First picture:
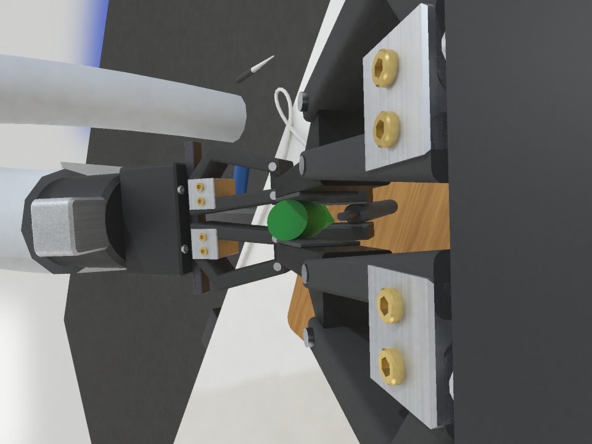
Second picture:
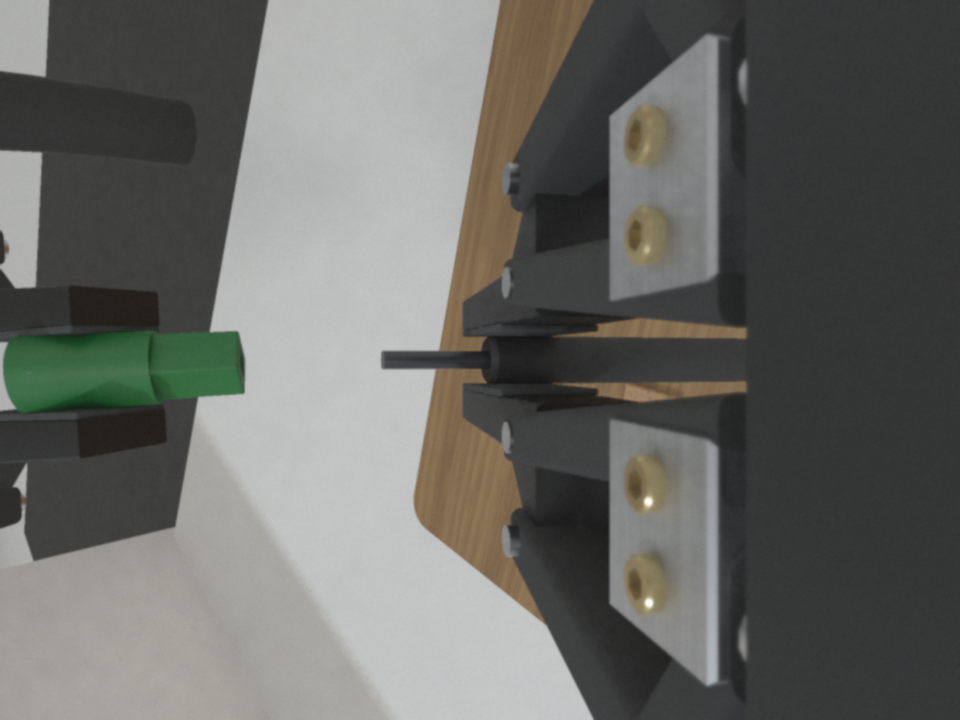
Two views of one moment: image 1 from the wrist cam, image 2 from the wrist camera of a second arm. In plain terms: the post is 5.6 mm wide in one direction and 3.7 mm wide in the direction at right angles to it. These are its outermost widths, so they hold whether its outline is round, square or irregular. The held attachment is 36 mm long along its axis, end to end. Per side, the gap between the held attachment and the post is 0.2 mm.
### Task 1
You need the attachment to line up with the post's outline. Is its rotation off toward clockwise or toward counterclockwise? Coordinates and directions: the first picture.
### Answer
It's off toward counterclockwise.
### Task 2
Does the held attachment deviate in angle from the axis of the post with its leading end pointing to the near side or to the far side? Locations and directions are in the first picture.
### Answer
far side
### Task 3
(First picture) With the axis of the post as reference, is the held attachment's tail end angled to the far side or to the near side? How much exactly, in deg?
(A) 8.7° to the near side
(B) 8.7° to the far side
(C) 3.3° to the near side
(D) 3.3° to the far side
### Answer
C
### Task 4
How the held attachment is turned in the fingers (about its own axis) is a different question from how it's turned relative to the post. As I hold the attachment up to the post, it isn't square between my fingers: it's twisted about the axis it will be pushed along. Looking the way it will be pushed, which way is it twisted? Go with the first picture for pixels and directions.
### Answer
Counterclockwise
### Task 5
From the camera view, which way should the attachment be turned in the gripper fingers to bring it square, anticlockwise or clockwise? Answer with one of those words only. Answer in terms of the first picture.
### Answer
clockwise
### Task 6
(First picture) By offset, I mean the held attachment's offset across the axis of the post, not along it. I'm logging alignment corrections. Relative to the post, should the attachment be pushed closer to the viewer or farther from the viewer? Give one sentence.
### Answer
It should be pushed closer to the viewer.
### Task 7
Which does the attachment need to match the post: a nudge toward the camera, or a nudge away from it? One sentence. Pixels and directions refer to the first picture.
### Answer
It needs a nudge toward the camera.
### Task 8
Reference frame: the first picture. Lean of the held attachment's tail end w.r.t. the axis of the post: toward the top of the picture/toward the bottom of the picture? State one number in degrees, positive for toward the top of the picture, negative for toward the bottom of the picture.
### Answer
2.8
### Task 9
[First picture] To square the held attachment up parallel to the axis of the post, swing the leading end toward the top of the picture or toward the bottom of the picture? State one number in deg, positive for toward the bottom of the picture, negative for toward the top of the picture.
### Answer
-2.8
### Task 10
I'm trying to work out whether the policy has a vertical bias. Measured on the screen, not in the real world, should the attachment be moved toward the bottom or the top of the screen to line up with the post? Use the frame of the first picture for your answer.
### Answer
Bottom
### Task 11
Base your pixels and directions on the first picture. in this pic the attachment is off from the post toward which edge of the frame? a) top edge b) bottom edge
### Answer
a
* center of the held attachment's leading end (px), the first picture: (319, 219)
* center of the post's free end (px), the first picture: (342, 216)
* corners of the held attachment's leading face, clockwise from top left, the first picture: (304, 217), (324, 203), (335, 221), (314, 234)
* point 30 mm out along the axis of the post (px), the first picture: (320, 221)
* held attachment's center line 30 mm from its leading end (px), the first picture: (293, 219)
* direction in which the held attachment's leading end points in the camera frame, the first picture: [0.34, -0.01, 0.94]
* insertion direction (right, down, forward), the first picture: [0.39, -0.07, 0.92]
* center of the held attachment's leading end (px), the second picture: (242, 362)
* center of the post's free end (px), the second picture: (382, 360)
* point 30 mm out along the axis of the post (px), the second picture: (220, 360)
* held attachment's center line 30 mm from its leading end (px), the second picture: (60, 373)
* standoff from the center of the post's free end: 26.1 mm
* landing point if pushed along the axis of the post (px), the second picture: (383, 362)
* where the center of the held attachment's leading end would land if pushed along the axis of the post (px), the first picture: (338, 215)
